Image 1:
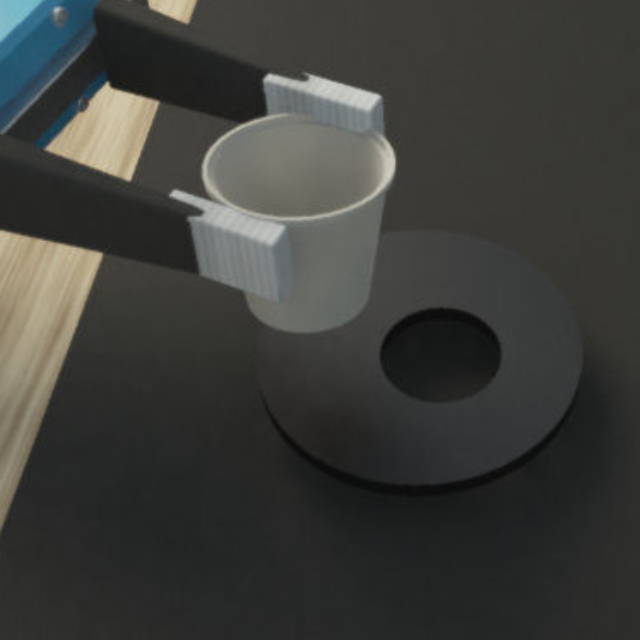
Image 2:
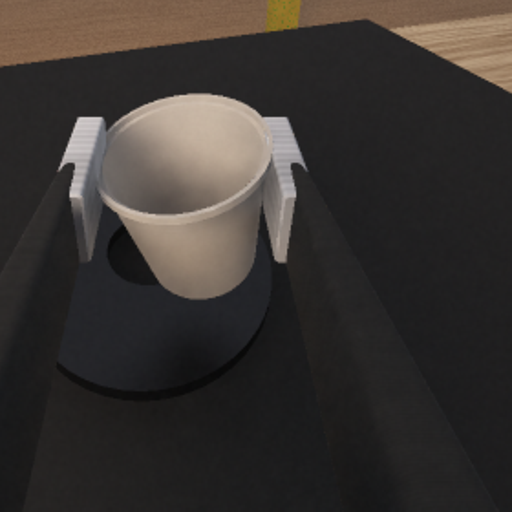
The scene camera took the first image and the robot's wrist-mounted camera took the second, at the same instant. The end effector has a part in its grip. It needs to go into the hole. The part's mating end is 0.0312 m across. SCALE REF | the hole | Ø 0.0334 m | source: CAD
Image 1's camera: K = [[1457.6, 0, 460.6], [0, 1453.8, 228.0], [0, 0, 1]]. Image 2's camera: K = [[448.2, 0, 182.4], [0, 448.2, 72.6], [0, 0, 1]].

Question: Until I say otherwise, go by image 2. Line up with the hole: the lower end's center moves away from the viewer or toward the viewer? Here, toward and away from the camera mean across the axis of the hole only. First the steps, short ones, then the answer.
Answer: Image 2: lower end at [202, 249], hole at [150, 247]
Image 1: lower end at [308, 292], hole at [440, 353]
Let g be the gap along the axis, d the offset away from image 2's camera, and s the offset to the right in image 2
s ≈ 17.3 mm
In image 2 it looks -1.7 mm out along the axis: 0.66 g + 0.75 d - 0.05 s = -1.7
In image 1 it looks 16.3 mm out along the axis: 0.62 g - 0.31 d - 0.72 s = 16.3
Solving: g = 31.8 mm, d = -29.1 mm
=> away
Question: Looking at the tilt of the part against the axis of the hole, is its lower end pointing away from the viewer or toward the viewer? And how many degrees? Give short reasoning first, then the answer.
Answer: If it were straight, the part would be seen about 41° from end-on
It's seen about 38° from end-on
Its tail end leans 41 - 38 = 3° toward the viewer, so its lower end points away from the viewer
=> away, 3°
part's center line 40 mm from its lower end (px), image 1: [299, 163]
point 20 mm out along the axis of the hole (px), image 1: [439, 306]
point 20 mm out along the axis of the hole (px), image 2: [148, 208]
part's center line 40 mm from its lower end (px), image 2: [180, 146]
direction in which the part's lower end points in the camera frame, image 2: [0.16, 0.85, 0.51]
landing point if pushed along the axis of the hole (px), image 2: [200, 317]
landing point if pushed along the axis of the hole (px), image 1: [317, 368]
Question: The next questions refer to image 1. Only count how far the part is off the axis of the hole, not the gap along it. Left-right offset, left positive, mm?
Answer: 33.8 mm
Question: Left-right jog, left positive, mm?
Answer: -33.8 mm
